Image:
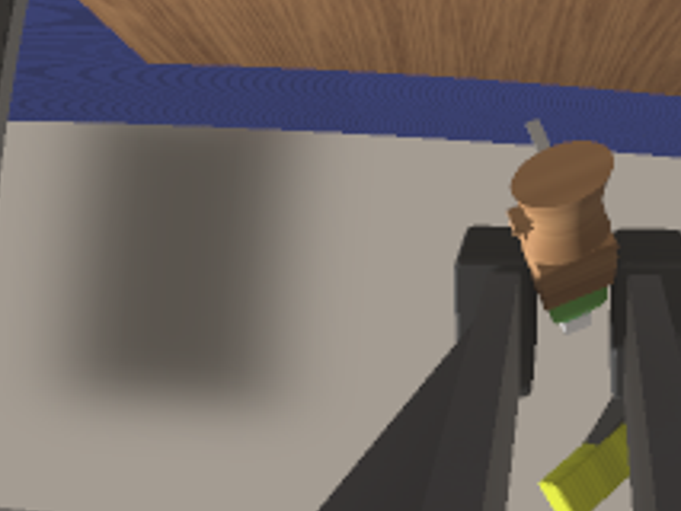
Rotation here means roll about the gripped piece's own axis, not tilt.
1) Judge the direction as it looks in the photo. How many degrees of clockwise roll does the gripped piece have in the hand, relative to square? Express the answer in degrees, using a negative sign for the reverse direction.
-23

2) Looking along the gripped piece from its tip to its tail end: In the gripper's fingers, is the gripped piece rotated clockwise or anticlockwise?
Clockwise

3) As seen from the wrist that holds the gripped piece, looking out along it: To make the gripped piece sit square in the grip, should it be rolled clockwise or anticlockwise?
Clockwise

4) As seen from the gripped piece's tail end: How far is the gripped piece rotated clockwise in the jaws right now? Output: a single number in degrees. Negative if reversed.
-23
